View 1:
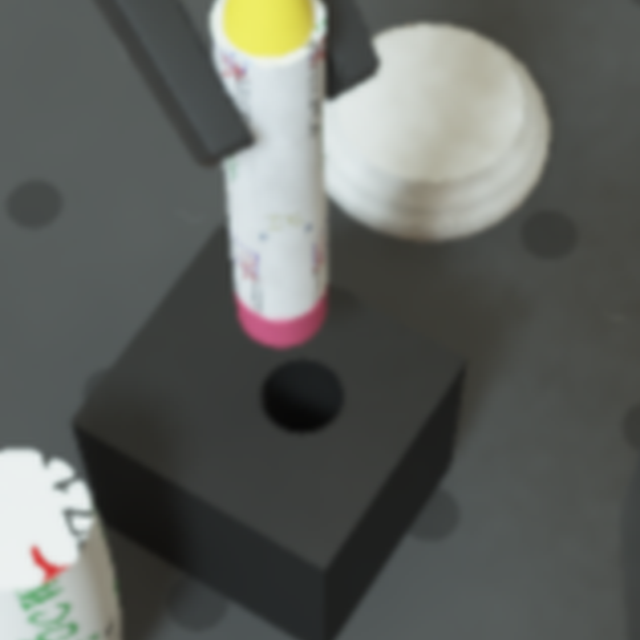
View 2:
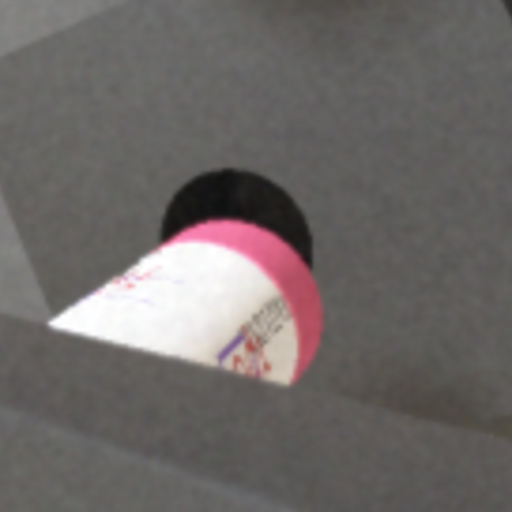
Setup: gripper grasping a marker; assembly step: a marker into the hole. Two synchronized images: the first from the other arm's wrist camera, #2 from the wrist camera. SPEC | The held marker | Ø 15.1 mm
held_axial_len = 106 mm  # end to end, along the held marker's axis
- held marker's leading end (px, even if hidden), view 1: (282, 310)
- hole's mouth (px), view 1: (302, 396)
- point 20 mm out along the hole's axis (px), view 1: (300, 344)
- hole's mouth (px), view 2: (235, 245)
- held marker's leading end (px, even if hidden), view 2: (235, 305)
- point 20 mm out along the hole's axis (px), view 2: (177, 289)
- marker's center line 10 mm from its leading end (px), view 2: (204, 334)
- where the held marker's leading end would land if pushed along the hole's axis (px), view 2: (295, 251)
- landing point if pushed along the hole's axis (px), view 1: (285, 372)
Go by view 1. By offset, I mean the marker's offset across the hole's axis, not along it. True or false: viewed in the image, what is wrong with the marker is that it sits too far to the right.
False
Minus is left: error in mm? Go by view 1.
-3.0 mm
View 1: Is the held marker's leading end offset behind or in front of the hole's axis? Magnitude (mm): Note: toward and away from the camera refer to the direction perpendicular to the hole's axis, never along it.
behind, 5.2 mm
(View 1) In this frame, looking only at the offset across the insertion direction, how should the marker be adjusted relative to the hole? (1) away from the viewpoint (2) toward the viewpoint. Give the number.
2
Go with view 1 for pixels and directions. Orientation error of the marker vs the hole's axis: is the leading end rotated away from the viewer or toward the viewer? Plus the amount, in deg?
0°
